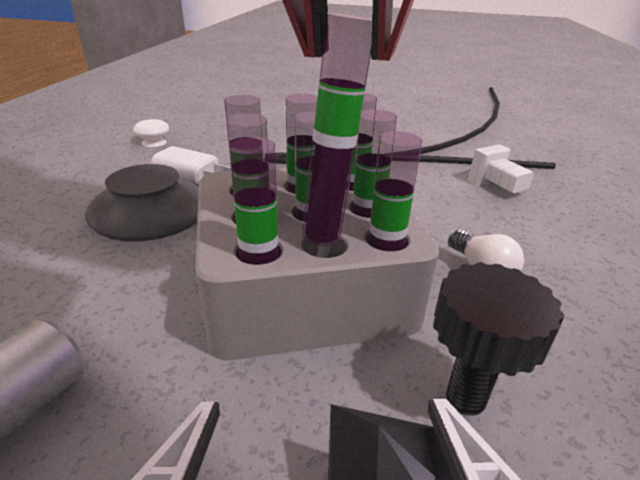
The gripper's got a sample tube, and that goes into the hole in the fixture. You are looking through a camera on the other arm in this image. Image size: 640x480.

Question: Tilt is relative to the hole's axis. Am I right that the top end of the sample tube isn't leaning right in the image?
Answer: No
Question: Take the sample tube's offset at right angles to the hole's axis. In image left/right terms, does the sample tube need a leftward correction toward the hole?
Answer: No
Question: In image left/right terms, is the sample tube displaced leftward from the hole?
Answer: Yes
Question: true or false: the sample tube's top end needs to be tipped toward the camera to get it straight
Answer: true
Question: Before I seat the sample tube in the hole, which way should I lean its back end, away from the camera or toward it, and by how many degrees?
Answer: Toward the camera, by 3.7 degrees.
